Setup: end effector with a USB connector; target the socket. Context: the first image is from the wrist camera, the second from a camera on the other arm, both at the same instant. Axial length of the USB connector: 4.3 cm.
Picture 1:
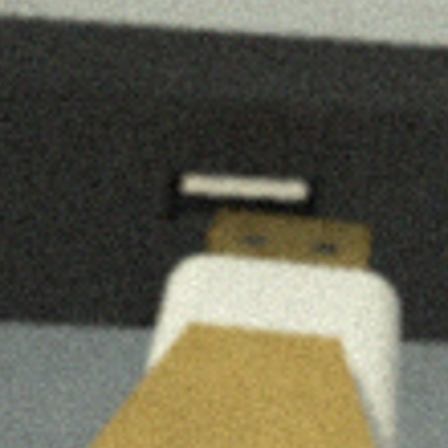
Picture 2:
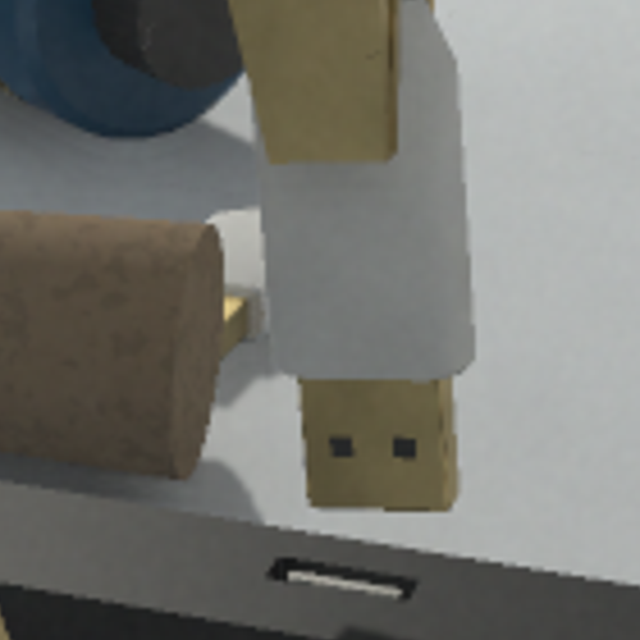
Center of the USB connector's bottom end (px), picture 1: [291, 243]
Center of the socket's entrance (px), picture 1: [244, 200]
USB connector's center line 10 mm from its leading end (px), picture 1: [284, 296]
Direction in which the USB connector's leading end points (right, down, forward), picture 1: [-0.01, -0.42, 0.91]
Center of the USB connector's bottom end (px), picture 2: [384, 501]
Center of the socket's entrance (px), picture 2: [342, 578]
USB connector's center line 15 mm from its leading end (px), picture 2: [371, 331]
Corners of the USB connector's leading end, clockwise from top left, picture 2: [320, 489], [460, 494], [449, 514], [307, 509]
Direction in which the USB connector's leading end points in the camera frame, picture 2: [0.11, 0.96, 0.27]
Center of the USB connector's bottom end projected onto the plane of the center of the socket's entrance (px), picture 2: [378, 585]
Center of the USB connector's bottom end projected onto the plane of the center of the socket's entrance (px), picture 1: [284, 205]

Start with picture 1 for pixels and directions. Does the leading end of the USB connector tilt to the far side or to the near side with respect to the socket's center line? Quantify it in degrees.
2 deg to the far side

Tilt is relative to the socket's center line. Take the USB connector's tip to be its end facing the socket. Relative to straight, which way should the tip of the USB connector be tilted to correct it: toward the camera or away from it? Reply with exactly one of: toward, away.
toward

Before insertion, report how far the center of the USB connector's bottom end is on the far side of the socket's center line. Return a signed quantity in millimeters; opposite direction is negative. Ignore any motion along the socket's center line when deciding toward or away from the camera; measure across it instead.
1

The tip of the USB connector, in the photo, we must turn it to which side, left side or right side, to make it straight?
left

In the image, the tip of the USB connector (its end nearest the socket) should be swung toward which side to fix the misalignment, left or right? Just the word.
left
